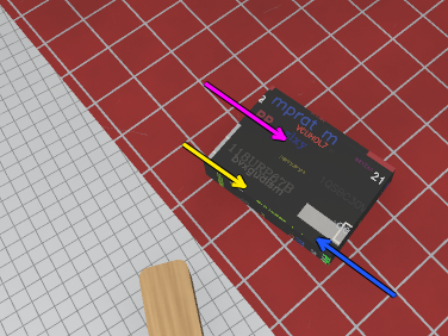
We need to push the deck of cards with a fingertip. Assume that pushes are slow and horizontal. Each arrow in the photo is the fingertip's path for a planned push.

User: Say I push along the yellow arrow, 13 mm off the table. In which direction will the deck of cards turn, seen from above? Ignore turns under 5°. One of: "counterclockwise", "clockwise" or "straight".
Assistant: counterclockwise
